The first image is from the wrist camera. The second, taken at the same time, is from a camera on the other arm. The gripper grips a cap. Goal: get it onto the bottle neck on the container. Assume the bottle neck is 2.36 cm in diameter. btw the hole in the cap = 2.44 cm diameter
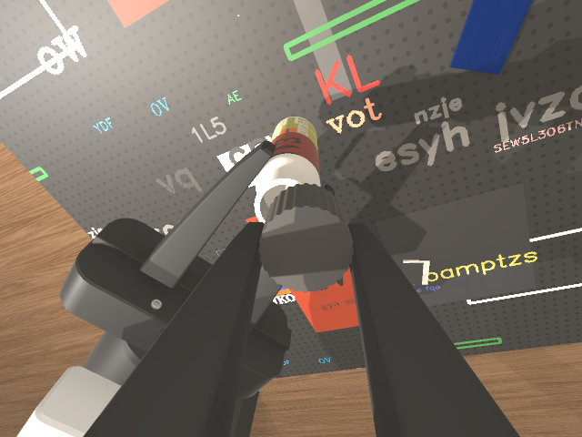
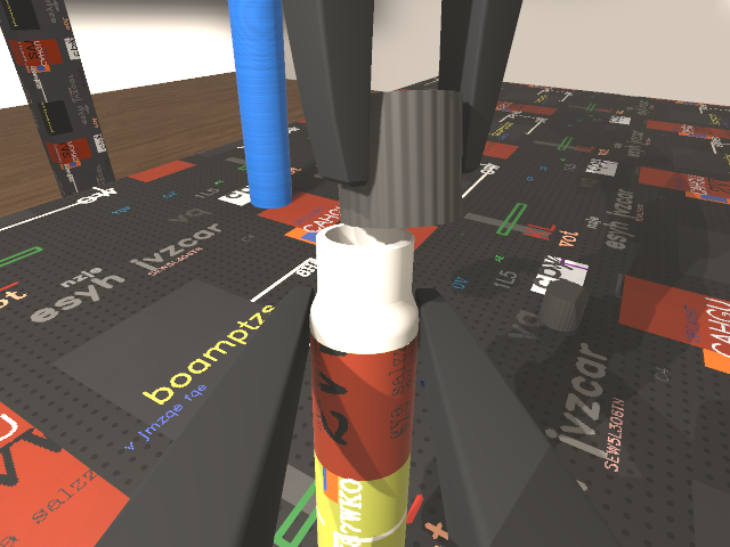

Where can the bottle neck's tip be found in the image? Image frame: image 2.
(365,234)
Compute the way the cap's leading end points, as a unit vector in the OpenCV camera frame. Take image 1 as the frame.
[0.04, -0.35, 0.94]
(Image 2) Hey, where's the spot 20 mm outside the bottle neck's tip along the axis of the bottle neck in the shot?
(366,147)
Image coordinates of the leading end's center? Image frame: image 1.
(305,220)
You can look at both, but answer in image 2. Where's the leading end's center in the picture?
(400,218)
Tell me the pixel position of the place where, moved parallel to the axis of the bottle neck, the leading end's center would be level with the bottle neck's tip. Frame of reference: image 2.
(399,232)
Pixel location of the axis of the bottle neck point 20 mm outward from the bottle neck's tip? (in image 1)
(281,233)
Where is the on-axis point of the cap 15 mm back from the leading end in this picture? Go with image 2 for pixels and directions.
(398,154)
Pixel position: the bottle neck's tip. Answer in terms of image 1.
(284,208)
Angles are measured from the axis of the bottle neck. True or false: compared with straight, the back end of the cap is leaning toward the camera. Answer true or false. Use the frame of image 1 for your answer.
true
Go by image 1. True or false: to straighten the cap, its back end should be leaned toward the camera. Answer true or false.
false
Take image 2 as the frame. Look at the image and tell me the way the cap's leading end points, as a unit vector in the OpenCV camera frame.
[0.05, 0.96, 0.27]
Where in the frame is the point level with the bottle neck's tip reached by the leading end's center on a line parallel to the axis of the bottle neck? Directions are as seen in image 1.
(305,216)
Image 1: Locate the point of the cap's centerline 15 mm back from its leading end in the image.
(305,236)
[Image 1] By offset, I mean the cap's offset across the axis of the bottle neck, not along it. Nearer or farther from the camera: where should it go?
nearer
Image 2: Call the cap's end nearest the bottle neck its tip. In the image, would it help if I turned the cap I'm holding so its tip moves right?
No
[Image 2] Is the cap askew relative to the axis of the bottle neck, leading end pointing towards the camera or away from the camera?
Towards
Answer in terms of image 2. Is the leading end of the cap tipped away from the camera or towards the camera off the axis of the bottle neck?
Towards
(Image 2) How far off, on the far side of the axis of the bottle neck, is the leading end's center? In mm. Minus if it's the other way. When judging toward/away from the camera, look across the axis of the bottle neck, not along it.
+2.4
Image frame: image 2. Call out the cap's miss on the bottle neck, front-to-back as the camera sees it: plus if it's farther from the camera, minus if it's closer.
+2.4 mm
